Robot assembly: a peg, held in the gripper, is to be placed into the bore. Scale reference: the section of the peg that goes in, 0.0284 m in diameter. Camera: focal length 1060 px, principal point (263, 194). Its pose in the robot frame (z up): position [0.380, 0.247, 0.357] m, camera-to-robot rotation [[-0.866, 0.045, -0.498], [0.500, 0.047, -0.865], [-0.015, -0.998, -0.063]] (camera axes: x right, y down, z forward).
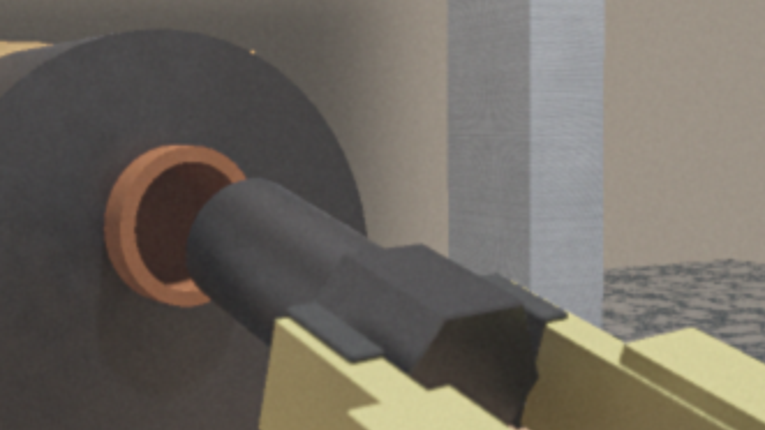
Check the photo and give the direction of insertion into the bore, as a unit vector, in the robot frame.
[0.09, -1.00, 0.00]
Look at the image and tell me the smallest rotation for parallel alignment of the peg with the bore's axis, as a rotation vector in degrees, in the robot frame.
[18, 2, 0]
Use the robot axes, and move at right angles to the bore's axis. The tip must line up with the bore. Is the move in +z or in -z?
+z
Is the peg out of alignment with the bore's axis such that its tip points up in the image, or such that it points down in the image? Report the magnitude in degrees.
Up, 17°
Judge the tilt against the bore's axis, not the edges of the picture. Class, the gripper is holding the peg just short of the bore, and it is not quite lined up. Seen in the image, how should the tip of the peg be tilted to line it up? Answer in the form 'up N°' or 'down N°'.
down 17°
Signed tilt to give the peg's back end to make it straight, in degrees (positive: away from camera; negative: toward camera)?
-3°
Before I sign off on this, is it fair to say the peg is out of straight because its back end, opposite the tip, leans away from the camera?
Yes
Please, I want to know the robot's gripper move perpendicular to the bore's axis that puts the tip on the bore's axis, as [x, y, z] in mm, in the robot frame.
[2.1, 0.2, 2.0]
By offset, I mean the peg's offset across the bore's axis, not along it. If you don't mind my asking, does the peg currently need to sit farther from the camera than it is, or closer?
closer
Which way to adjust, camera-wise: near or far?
Near.
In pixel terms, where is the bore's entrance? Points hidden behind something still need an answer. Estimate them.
(192, 226)
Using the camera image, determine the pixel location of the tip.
(242, 240)
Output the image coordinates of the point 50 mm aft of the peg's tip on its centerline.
(393, 346)
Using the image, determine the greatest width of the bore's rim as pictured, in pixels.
130 px
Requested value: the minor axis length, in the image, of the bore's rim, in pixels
110 px
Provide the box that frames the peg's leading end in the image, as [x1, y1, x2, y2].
[185, 178, 296, 300]
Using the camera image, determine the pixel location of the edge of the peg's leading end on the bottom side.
(222, 300)
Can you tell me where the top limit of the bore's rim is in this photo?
(200, 162)
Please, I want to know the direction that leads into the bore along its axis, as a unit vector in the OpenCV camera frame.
[-0.58, -0.04, 0.82]
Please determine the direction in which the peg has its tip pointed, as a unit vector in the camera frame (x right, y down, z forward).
[-0.55, -0.34, 0.76]
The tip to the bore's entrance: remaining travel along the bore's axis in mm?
17.4 mm
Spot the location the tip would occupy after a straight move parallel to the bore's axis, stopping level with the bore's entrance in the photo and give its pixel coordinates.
(200, 234)
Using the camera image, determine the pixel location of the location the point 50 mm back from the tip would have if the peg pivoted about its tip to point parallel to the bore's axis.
(402, 262)
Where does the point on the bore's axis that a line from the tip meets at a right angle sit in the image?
(234, 231)
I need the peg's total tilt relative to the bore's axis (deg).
18°
